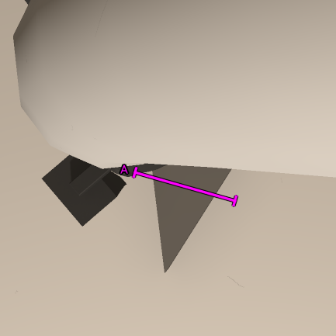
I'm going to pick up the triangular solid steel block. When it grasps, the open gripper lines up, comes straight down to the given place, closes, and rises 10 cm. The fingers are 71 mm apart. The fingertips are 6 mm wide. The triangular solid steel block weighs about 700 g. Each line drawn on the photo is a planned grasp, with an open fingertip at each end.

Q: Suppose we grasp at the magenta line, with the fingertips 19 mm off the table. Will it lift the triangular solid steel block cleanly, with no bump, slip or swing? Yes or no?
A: Yes
